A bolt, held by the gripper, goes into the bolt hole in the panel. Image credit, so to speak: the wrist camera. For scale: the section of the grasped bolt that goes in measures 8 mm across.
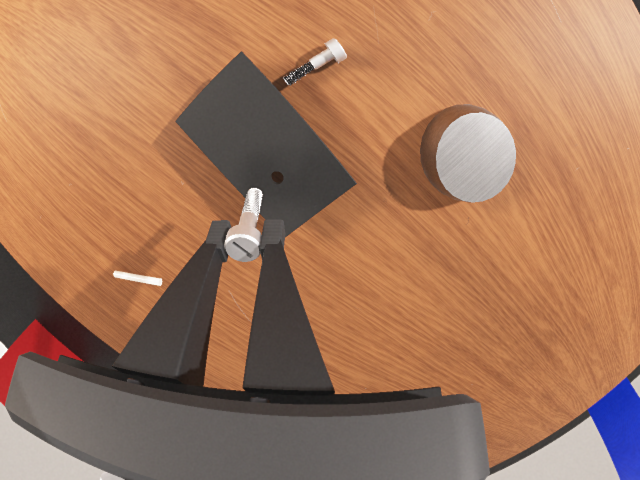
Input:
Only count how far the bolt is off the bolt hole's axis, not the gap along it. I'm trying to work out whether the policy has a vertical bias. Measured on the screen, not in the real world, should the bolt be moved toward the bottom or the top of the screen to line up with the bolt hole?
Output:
Bottom

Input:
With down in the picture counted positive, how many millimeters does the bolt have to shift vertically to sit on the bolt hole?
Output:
1.2 mm

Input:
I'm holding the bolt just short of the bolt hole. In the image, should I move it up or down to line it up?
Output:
down

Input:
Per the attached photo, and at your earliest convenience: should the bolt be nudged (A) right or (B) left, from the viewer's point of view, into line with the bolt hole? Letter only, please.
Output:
A

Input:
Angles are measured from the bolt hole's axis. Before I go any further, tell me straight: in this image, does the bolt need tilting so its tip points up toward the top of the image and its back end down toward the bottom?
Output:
No

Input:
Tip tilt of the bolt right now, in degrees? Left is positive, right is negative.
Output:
+5°

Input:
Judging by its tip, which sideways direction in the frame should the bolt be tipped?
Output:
Right

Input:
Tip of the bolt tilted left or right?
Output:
Left
